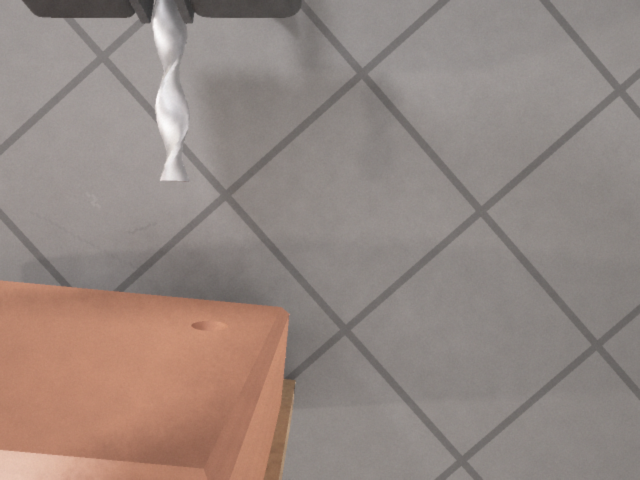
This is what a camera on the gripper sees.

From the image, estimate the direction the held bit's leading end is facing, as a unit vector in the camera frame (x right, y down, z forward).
[0.00, 1.00, 0.09]
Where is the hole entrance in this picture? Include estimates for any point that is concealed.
(209, 325)
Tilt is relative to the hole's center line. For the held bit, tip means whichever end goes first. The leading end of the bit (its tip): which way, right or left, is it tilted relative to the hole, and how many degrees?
Right, 6°
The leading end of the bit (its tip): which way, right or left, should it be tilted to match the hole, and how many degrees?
Left, 6°
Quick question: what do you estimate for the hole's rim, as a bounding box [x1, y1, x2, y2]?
[191, 320, 227, 330]
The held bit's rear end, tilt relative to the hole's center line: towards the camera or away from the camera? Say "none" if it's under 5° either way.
none
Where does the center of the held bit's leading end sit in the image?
(175, 181)
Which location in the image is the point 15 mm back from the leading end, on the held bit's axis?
(171, 58)
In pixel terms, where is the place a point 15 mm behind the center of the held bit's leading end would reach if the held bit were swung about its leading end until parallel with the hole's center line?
(184, 61)
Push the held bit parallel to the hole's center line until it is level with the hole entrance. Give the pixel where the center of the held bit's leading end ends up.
(164, 314)
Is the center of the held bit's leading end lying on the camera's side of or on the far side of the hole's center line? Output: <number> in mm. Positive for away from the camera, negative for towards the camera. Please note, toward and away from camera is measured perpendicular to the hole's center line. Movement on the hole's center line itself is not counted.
4.9
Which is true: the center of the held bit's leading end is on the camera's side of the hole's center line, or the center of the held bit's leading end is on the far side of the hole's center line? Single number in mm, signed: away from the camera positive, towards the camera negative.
4.9
